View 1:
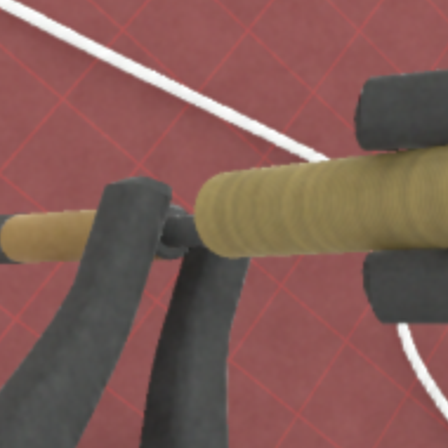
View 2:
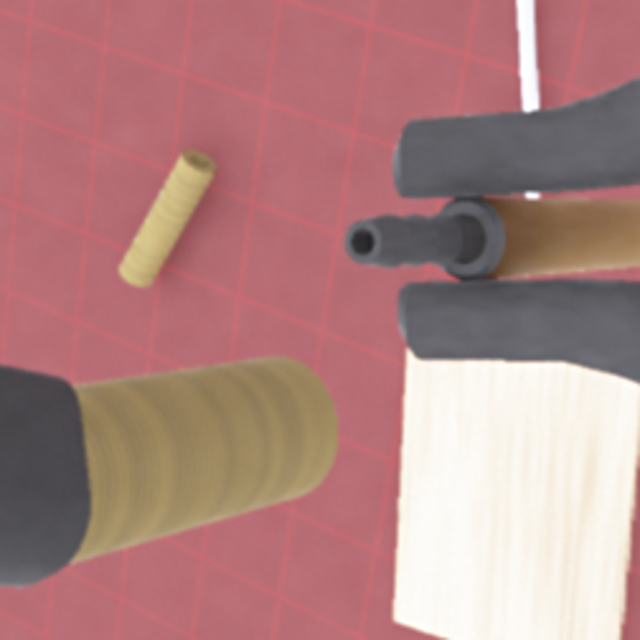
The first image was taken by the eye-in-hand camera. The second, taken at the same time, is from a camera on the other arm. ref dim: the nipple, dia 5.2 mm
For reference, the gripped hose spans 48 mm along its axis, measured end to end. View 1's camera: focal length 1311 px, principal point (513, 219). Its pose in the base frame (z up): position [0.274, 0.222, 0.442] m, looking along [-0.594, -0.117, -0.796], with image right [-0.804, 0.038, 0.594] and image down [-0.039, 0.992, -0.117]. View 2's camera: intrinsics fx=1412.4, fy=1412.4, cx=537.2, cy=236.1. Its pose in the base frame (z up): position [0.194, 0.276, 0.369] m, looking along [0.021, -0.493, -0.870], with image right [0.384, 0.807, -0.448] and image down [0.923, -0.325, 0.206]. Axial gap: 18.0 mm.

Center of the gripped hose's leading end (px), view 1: (229, 215)
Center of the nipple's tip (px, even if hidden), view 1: (243, 228)
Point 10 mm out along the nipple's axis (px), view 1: (284, 227)
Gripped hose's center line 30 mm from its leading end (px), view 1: (384, 202)
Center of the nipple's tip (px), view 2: (362, 242)
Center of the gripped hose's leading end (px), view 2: (282, 426)
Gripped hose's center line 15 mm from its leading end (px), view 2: (146, 456)
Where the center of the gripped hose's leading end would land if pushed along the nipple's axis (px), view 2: (404, 399)
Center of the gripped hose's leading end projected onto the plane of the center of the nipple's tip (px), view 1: (154, 219)

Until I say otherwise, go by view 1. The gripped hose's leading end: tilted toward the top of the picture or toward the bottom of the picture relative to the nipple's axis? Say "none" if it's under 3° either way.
none

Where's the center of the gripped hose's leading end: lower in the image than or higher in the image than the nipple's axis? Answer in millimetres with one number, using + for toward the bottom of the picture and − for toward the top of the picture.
-2.0

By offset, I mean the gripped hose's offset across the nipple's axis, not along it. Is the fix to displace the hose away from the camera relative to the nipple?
Yes

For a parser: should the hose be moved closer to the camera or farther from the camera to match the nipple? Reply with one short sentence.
It should be moved farther from the camera.

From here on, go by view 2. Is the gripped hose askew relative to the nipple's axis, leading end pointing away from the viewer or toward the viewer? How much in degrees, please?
Toward, 1°
